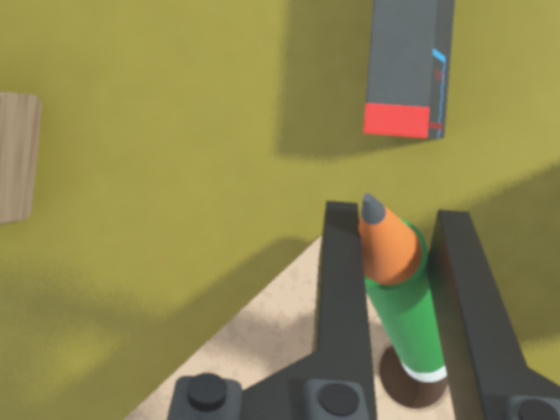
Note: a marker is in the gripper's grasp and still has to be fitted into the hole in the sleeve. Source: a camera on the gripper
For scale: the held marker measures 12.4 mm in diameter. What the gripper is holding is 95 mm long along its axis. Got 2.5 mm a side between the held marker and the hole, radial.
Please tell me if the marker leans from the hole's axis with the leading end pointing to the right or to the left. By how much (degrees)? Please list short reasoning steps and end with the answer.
Leading end at (428, 355)
50 mm back along its center line: (404, 292)
If it were straight, that would be at (486, 324)
The difference has a component of 76.7 px to the left
At about 5.47 px/mm, that's 76.7 / 5.47 = 14.0 mm
Its rear end leans asin(14.0 / 50) = 16° that way, so its leading end points to the right
So: 16° right

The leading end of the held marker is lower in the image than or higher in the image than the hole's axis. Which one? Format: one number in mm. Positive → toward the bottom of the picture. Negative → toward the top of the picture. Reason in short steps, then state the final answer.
Leading end at (428, 355), hole at (414, 371)
Gap along the axis ≈ 11.9 mm
Pushed straight in, it lands at (418, 361)
Its miss has a component of 10.7 px toward the top of the picture
Scale that way ≈ 4.22 px/mm
Offset = 10.7 / 4.22 = 2.5 mm
So: -2.5

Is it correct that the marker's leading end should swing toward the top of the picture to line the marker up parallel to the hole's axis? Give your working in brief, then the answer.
Leading end at (428, 355)
50 mm back along its center line: (404, 292)
If it were straight, that would be at (486, 324)
The difference has a component of 33.5 px toward the top of the picture
At about 5.57 px/mm, that's 33.5 / 5.57 = 6.0 mm
Its rear end leans asin(6.0 / 50) = 7° that way, so its leading end points toward the bottom of the picture
So: Yes
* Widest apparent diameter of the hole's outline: 74 px
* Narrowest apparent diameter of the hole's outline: 69 px
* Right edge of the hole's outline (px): (449, 371)
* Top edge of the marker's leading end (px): (426, 333)
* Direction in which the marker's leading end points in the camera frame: [0.25, 0.46, 0.85]
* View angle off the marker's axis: 14°
